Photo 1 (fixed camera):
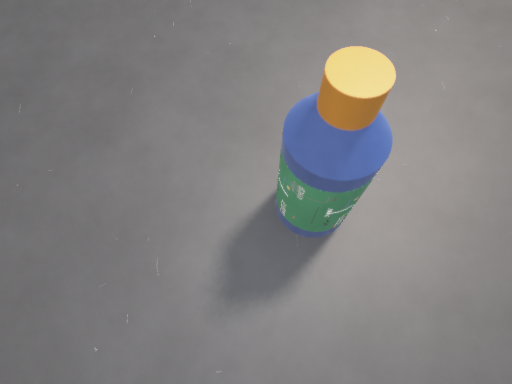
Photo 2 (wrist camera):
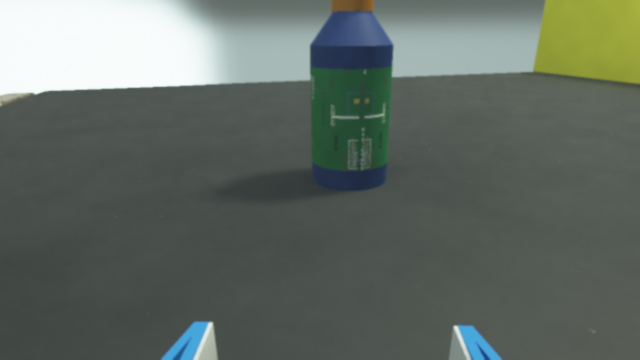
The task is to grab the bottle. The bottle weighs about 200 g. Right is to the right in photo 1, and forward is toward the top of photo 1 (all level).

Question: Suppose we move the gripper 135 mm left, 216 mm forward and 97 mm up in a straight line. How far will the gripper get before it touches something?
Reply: About 187 mm
